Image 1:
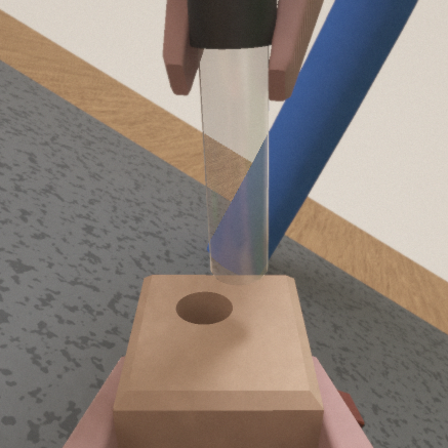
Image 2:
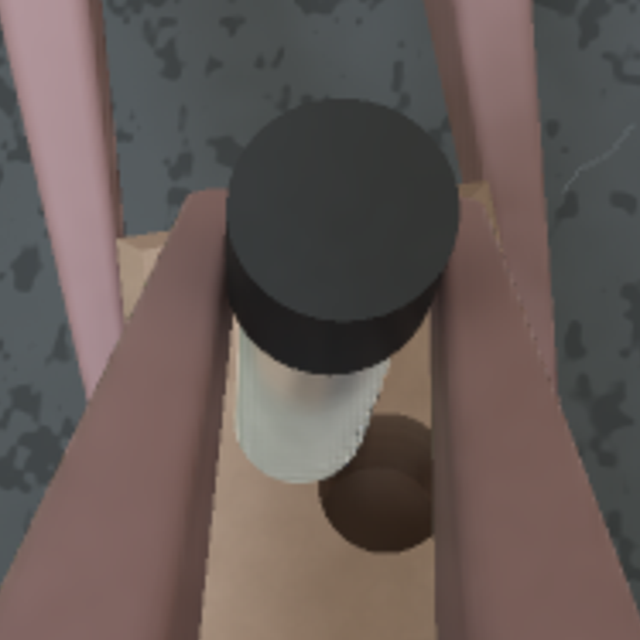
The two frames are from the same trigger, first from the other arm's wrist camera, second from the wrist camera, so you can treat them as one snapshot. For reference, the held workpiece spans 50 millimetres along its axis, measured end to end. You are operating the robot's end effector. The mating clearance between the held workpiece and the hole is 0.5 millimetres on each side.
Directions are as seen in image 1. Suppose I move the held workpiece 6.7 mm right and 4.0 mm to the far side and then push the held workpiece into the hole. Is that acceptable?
Not yet. That move goes the wrong way. Swing the held workpiece's back end 3° right, pivoting on its tip. Shift the held workpiece 6.7 mm left and 4.0 mm to the far side. Then push it straight in.
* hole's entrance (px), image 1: (204, 307)
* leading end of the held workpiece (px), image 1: (239, 271)
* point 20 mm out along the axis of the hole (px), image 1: (203, 217)
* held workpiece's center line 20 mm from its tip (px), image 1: (236, 166)
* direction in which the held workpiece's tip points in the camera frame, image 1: [0.03, 0.85, 0.52]
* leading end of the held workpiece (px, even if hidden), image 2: (300, 417)
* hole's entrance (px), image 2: (386, 482)
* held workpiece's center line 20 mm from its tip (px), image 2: (314, 350)
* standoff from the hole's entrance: 10.9 mm
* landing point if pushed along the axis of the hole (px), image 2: (300, 447)
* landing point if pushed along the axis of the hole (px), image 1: (237, 319)
